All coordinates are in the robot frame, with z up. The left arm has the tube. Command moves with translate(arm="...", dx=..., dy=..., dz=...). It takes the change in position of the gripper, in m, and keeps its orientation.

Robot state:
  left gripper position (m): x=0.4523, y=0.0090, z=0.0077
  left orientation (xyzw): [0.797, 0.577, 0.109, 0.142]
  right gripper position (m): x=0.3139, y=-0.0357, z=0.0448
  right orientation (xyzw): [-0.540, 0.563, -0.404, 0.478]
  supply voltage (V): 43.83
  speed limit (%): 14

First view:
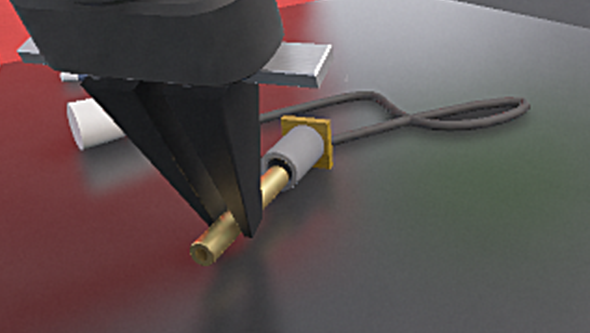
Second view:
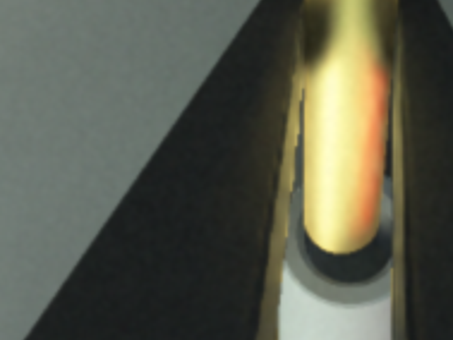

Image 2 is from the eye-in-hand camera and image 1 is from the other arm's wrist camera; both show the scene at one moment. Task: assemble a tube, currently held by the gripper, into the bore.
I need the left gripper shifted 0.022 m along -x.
translate(arm="left", dx=-0.0220, dy=0.0000, dz=0.0000)
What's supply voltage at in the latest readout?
43.83 V
